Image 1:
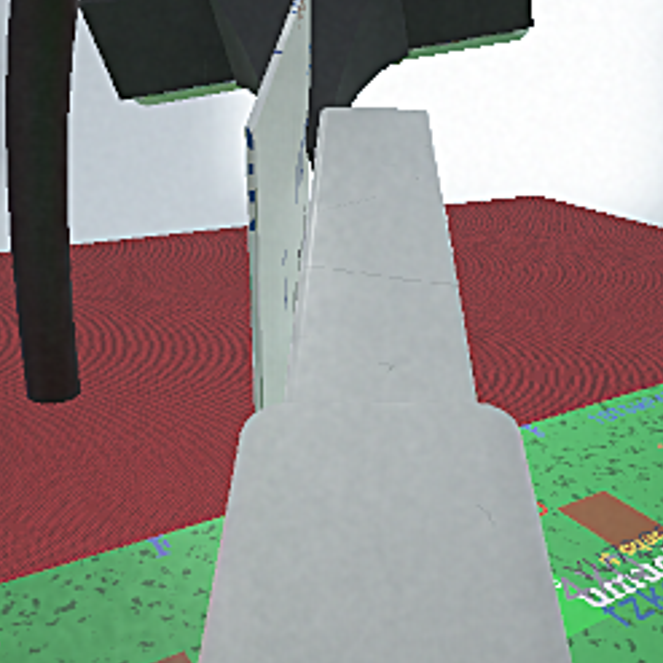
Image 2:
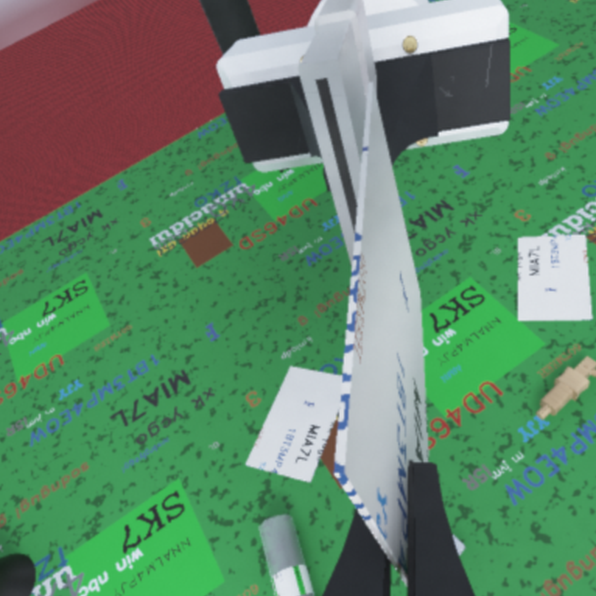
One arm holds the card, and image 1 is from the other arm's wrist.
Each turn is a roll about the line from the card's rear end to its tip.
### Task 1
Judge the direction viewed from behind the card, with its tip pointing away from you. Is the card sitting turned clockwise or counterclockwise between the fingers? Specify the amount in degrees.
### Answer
Counterclockwise, 13 degrees

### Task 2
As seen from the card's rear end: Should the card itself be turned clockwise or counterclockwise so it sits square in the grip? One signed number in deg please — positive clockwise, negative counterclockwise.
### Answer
13

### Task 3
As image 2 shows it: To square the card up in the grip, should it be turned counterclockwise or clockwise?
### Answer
Clockwise

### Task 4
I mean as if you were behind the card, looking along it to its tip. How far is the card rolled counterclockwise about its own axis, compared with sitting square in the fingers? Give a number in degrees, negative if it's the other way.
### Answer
13
